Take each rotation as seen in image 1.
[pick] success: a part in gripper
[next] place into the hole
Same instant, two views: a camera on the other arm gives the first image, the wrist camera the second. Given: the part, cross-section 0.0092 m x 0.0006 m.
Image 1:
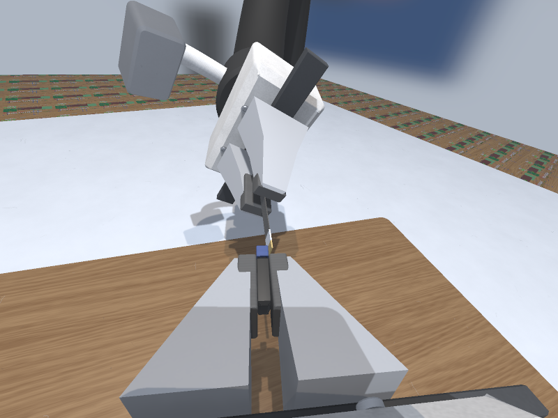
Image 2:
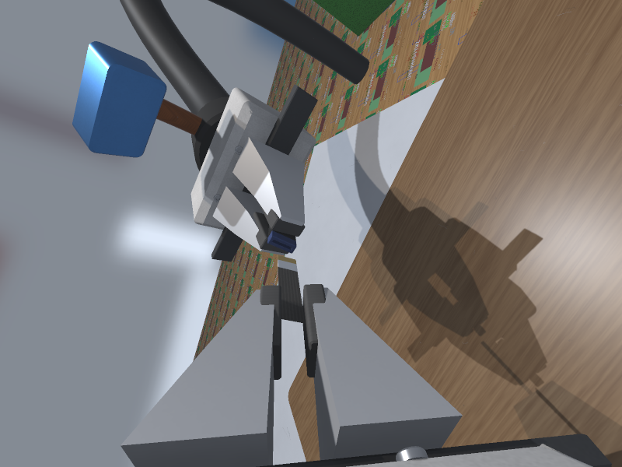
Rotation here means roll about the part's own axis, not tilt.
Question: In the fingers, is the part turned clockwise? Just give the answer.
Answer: No
